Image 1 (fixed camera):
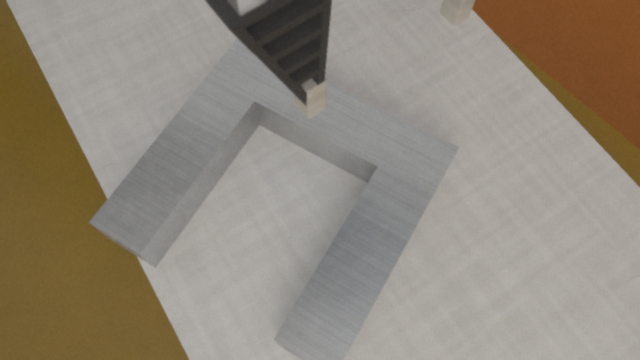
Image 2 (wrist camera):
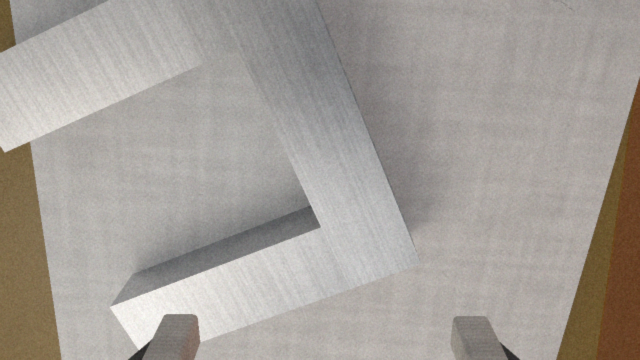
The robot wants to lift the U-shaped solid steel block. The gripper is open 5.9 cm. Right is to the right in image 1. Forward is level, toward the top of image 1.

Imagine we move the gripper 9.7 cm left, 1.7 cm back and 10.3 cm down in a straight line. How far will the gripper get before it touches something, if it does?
About 10.4 cm
